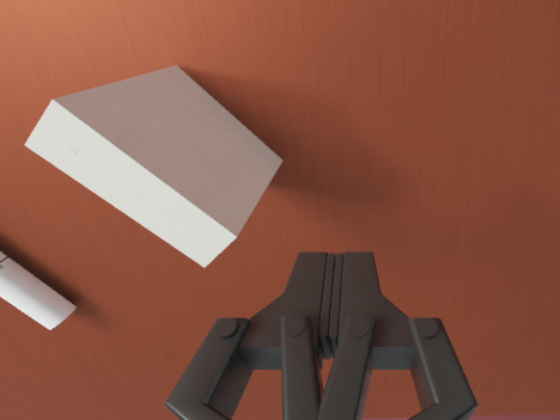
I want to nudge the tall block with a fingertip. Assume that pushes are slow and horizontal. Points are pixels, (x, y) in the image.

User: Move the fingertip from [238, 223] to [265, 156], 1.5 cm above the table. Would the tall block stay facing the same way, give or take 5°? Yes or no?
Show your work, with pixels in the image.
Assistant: In the image, it goes mostly up.
The center of mass is at [188, 154]. Projected to the push's height, it's at [208, 139].
The push's line passes right of the center of mass.
Pushing up, right of the center of mass, turns it counterclockwise.
Answer: No
